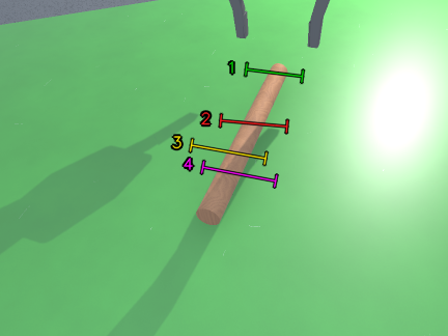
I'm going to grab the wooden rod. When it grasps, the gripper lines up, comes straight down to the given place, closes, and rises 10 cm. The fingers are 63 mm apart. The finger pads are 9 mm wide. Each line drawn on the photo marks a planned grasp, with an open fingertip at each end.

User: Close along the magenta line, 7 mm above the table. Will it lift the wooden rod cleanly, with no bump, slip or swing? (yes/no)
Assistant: yes
